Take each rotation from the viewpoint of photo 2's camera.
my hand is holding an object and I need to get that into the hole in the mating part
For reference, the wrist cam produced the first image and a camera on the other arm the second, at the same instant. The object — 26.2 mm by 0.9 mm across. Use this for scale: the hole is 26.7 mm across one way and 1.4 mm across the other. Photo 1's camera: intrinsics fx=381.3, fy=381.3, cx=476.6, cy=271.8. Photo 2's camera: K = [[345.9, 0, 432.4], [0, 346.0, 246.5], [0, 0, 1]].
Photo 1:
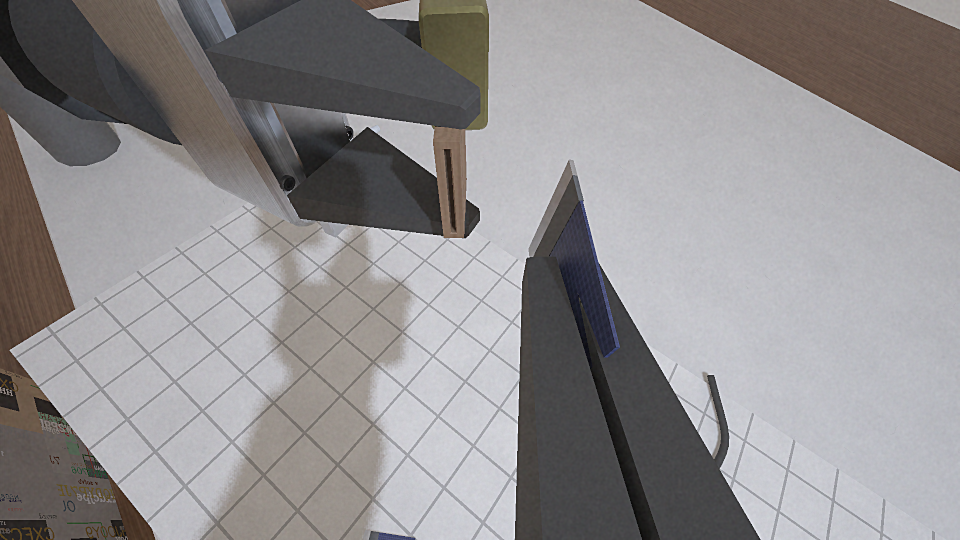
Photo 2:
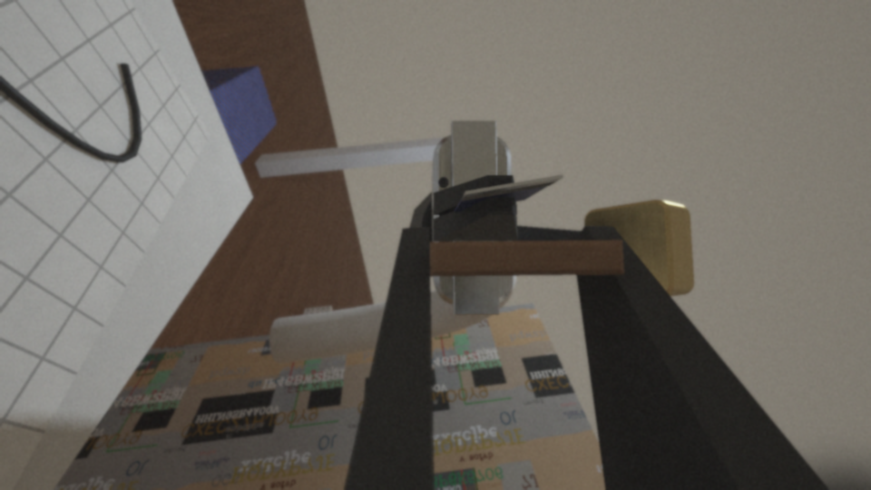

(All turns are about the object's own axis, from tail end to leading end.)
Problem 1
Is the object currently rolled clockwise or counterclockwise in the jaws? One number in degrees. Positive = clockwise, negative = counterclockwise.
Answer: -10
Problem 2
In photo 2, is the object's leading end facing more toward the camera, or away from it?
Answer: Toward
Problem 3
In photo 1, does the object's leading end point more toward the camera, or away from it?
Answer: Away
